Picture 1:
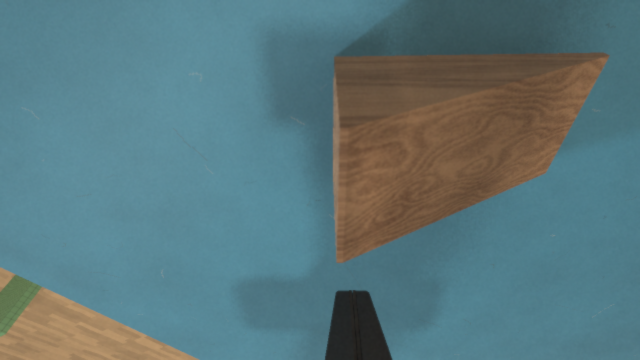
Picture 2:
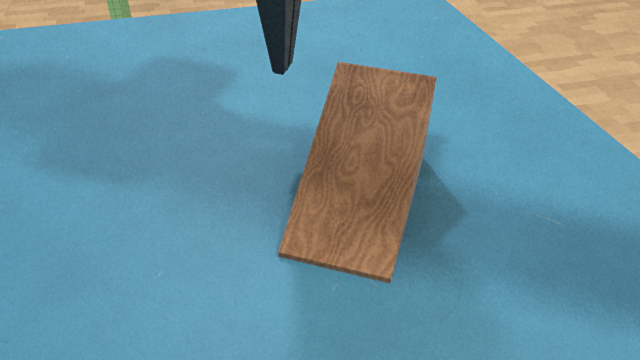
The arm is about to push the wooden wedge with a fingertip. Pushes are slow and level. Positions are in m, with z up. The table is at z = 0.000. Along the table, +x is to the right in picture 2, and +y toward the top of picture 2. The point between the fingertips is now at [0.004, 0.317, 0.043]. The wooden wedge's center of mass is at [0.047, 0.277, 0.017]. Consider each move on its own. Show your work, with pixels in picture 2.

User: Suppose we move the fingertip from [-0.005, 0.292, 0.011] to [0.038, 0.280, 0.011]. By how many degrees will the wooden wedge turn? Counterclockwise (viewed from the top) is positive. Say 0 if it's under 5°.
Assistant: Center of mass: [367, 158]
Path: [264, 147] to [348, 164]
The line of the push goes through the center of mass.
That leaves almost no lever to turn it.
Answer: 0

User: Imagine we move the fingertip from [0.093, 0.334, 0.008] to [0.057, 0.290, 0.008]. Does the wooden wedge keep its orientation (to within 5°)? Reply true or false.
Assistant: Center of mass: [367, 158]
Path: [439, 112] to [384, 157]
The line of the push goes through the center of mass.
That leaves almost no lever to turn it.
Answer: true

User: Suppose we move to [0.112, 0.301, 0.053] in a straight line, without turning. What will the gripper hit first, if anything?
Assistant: Path of the gripper's tip: [282, 69] to [504, 70]
Height above the table: 0.043 m to 0.053 m
After 0.025 m, a finger hits the wooden wedge at [338, 63].
Answer: The wooden wedge

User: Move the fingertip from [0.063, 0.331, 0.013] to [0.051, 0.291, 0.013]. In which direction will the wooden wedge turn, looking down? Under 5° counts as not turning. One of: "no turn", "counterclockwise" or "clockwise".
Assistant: Center of mass: [367, 158]
Path: [389, 107] to [373, 148]
The line of the push goes through the center of mass.
That leaves almost no lever to turn it.
Answer: no turn

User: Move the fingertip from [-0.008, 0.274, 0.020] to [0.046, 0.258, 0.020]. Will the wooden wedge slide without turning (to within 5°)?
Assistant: Center of mass: [367, 158]
Path: [254, 154] to [368, 177]
Looking along the push, its line passes 0.018 m right of the center of mass.
Pushing on the right turns it counterclockwise.
Answer: No.
